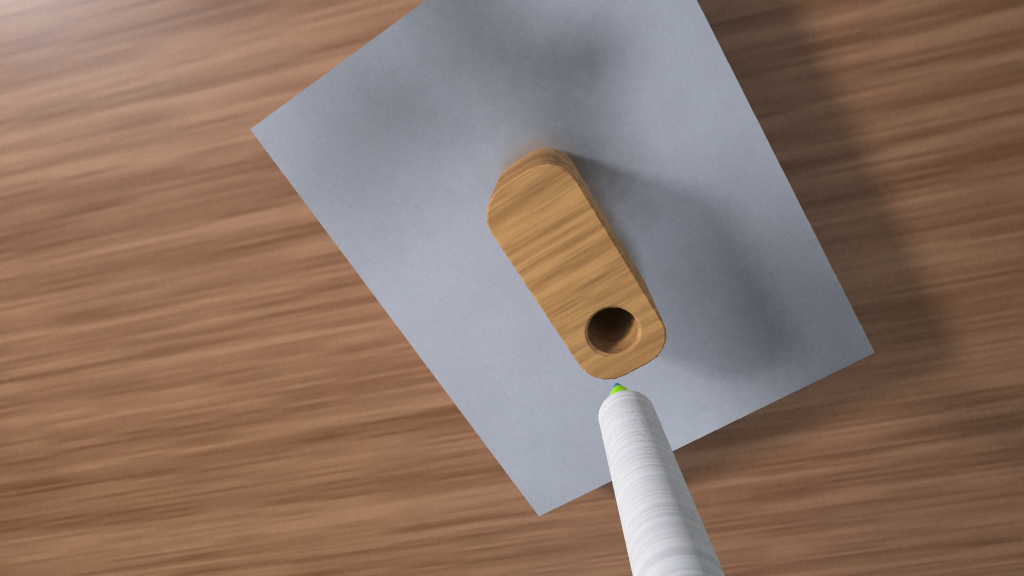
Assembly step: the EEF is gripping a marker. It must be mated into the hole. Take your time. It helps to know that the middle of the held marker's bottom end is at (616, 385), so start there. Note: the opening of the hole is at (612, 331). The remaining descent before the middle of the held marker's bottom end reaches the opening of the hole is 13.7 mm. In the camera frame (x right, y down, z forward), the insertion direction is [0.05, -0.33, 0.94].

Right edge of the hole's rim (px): (638, 326)
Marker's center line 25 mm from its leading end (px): (629, 425)
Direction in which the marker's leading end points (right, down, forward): [0.03, -0.26, 0.96]
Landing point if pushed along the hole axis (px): (612, 364)
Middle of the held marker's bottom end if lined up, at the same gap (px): (617, 350)

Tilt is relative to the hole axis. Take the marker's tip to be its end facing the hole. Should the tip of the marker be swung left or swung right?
It should be swung right.

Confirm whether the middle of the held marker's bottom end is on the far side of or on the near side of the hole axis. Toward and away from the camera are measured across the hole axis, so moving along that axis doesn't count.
Far side

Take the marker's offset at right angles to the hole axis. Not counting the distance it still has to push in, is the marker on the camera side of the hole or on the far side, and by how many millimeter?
On the far side, 10.8 mm.

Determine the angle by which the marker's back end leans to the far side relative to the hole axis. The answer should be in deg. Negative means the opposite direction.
-4

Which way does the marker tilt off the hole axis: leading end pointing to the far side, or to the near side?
Far side
